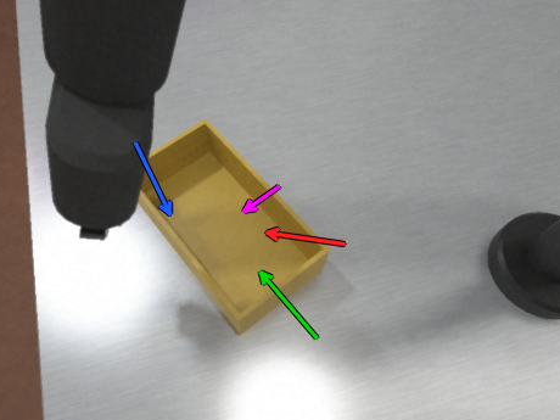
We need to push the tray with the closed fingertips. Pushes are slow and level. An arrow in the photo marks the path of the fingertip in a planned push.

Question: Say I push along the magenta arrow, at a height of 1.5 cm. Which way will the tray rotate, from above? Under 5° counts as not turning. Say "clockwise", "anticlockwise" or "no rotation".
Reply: no rotation
